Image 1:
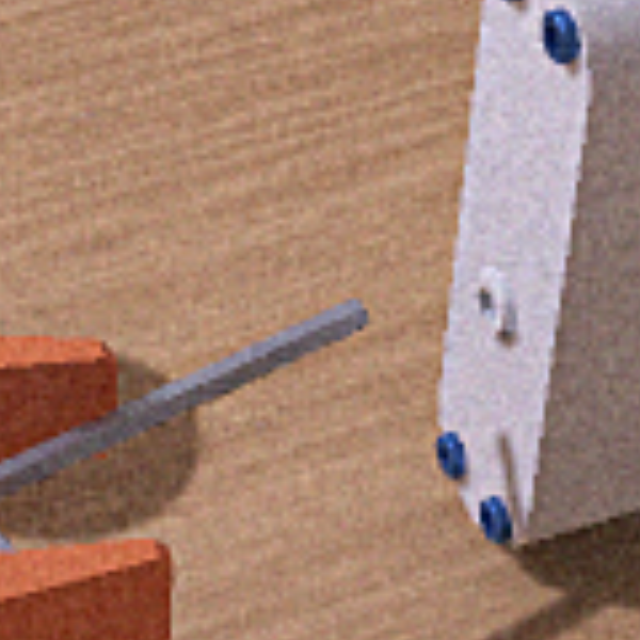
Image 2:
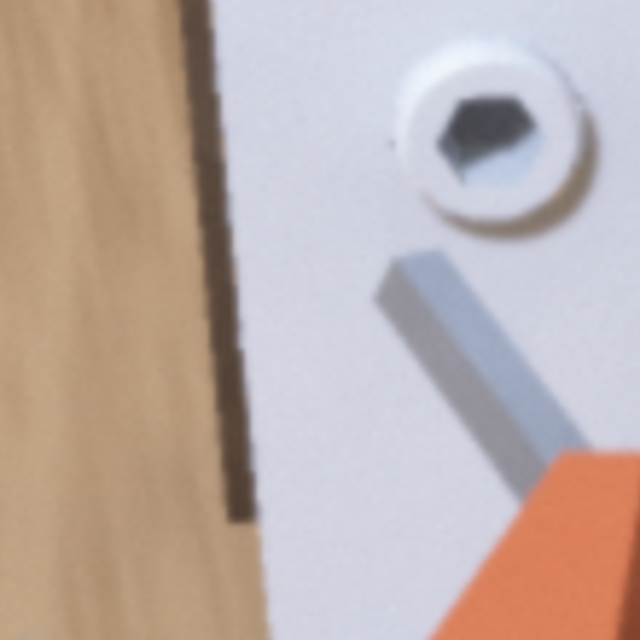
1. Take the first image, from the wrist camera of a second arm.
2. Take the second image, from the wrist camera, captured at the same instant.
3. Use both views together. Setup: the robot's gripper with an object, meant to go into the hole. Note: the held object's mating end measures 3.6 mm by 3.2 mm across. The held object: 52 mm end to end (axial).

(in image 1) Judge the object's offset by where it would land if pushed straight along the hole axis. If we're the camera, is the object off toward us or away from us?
away from us
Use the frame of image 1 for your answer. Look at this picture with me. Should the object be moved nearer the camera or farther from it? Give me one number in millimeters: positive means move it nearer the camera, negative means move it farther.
+2.8 mm
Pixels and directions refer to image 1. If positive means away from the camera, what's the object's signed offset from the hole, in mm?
+2.8 mm
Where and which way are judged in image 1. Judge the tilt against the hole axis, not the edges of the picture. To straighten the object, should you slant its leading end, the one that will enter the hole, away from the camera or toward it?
toward
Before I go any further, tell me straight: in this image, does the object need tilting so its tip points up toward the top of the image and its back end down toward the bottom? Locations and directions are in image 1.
No
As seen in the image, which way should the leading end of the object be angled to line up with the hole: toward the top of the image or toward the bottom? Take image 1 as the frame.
bottom
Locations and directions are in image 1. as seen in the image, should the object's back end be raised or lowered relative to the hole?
it should be raised.
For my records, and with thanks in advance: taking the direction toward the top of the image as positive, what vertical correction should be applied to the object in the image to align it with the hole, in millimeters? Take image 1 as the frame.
-2.6 mm
